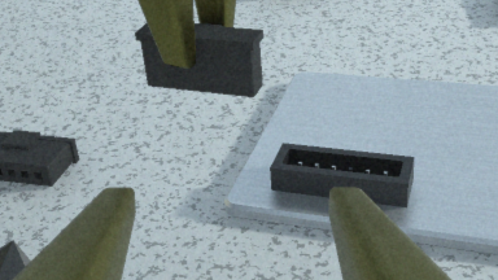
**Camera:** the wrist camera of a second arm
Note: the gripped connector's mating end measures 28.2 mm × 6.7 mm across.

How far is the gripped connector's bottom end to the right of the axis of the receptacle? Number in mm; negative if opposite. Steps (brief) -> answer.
Bottom at (204, 85), receptacle at (341, 162)
Gap along the axis ≈ 18.8 mm
Pushed straight in, it lands at (212, 150)
Its miss has a component of 128.5 px to the left
Scale that way ≈ 4.01 px/mm
Offset = 128.5 / 4.01 = 32.0 mm
=> -32.0
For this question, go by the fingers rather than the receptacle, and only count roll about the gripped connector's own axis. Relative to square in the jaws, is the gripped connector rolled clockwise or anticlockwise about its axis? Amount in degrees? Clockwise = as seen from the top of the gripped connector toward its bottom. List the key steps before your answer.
Across its bottom, its midline runs from (152, 80) to (259, 91)
Square in the fingers, that would run from (159, 75) to (253, 97)
So it's rolled about 13° anticlockwise
=> Anticlockwise, 13 deg
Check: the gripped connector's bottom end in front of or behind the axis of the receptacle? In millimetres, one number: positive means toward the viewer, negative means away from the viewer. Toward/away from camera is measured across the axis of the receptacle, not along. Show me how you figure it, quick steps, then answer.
Bottom at (204, 85), receptacle at (341, 162)
Gap along the axis ≈ 18.8 mm
Pushed straight in, it lands at (212, 150)
Its miss has a component of 19.8 px away from the viewer
Scale that way ≈ 2.2 px/mm
Offset = 19.8 / 2.2 = 9.0 mm
=> -9.0
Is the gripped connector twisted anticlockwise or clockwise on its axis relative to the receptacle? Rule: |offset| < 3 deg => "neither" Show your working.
Across its bottom, its midline runs from (152, 80) to (259, 91)
Matched to the receptacle, that would run from (151, 81) to (259, 90)
So it's rolled about 2° clockwise
=> neither
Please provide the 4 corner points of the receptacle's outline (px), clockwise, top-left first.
(288, 148), (403, 161), (399, 177), (281, 163)
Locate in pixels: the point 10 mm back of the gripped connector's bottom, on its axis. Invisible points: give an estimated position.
(200, 48)
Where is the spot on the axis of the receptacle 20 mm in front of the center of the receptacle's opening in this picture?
(341, 90)
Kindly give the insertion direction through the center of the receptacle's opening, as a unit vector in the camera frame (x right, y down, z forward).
[0.09, 0.85, 0.51]
